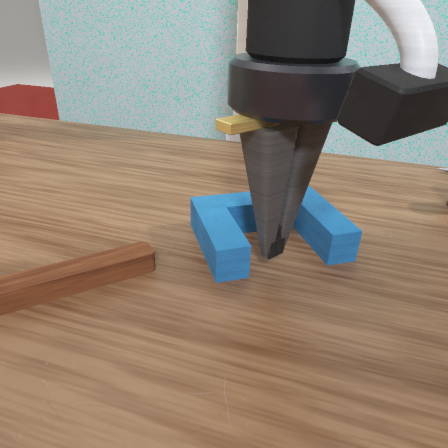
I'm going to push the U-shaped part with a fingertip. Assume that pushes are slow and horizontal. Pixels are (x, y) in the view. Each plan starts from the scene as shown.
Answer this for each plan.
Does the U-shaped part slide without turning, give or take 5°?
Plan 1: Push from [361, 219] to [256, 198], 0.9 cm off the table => No
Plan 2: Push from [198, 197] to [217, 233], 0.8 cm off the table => No
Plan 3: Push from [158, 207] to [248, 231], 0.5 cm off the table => No
